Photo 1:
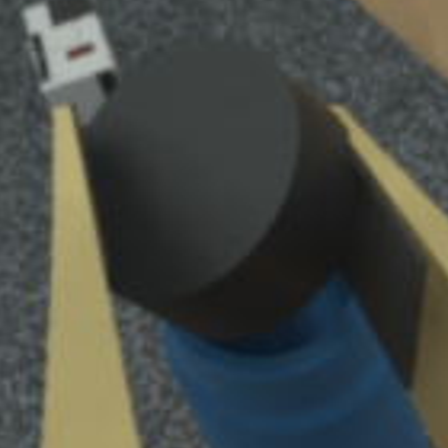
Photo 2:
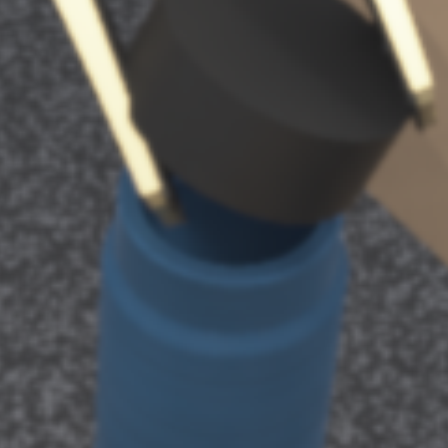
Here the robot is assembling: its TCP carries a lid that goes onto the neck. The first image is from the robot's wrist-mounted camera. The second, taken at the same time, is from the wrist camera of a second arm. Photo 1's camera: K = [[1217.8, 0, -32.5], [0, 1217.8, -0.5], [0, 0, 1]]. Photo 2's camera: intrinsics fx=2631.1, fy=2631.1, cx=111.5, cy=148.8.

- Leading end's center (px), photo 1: [240, 208]
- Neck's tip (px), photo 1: [260, 274]
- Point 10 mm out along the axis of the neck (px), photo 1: [246, 234]
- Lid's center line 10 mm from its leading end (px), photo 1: [194, 177]
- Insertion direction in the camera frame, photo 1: [0.34, 0.67, 0.66]
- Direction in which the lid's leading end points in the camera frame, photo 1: [0.69, 0.48, 0.55]
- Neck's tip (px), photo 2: [231, 195]
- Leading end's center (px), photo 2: [239, 128]
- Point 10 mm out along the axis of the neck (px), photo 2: [236, 142]
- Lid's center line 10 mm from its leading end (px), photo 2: [274, 69]
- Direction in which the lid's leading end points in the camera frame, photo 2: [-0.41, 0.72, 0.56]
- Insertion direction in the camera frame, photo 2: [-0.03, 0.68, 0.73]
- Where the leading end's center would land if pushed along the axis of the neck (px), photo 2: [232, 202]
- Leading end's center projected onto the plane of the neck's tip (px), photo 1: [260, 266]
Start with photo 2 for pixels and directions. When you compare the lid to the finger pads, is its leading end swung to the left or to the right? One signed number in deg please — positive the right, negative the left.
-43
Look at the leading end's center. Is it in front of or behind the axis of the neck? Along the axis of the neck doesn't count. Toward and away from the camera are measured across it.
In front
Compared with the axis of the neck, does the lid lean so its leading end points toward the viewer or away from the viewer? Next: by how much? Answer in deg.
Toward, 11 degrees
